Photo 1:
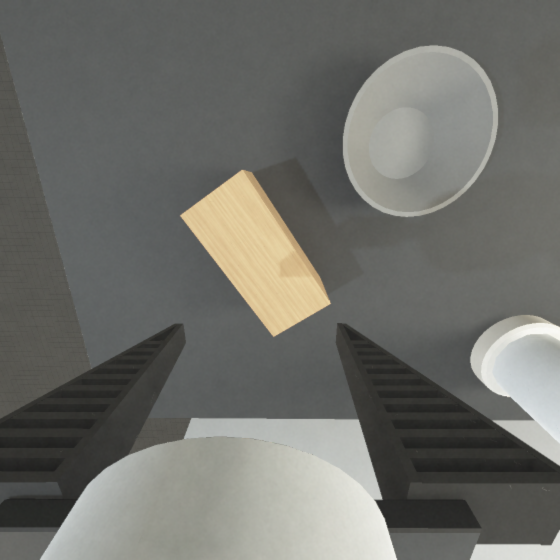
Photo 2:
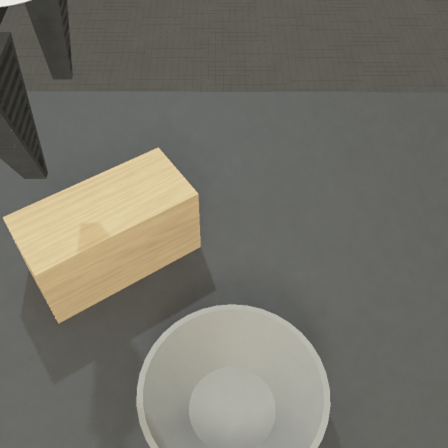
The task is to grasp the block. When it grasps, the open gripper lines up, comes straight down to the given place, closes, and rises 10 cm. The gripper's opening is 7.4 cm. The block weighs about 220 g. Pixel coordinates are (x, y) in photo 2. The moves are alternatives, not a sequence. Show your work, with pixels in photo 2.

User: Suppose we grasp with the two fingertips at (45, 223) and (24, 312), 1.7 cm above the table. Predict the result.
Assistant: Way in: clear.
The fingers overlap it by 4.4 cm from their tips.
They meet a corner or a slope.
That's too steep for friction to hold.
Answer: It slips out of the fingers as they lift.

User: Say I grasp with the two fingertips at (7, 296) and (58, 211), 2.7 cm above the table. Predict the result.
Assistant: Way in: clear.
The fingers overlap it by 3.4 cm from their tips.
They meet a corner or a slope.
That's too steep for friction to hold.
Answer: It slips out as the fingers close.

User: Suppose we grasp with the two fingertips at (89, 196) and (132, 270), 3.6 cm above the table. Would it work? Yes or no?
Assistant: Way in: clear.
The fingers overlap it by 2.5 cm from their tips.
Width at the pads: 5.3 cm
Once gripped, the pads press on it head-on.
Weight: about 220 g
Center of mass: (109, 233), 0.2 cm horizontally from the middle of where it's gripped
The pads can hold that.
Answer: Yes
